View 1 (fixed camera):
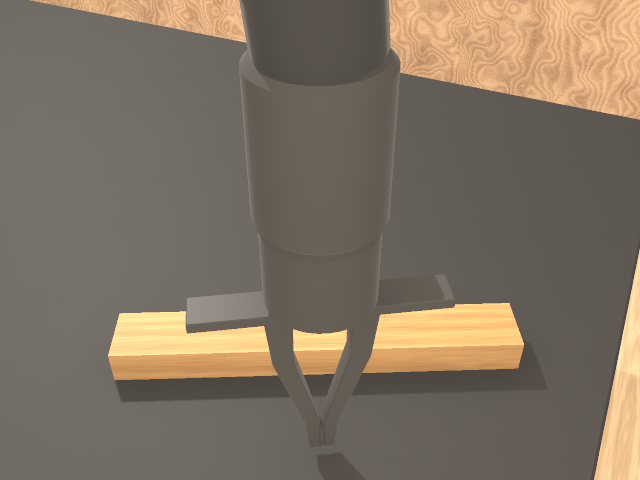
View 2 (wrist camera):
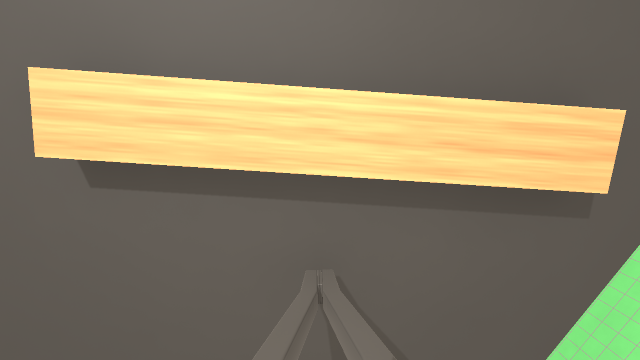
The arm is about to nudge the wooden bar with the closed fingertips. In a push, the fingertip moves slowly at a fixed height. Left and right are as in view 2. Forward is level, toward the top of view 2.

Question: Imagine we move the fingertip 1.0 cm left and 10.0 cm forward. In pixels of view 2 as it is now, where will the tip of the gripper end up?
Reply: (299, 82)

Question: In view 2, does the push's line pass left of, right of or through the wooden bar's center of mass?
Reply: Left of it

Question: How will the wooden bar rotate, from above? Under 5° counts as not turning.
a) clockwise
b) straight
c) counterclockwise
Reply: a
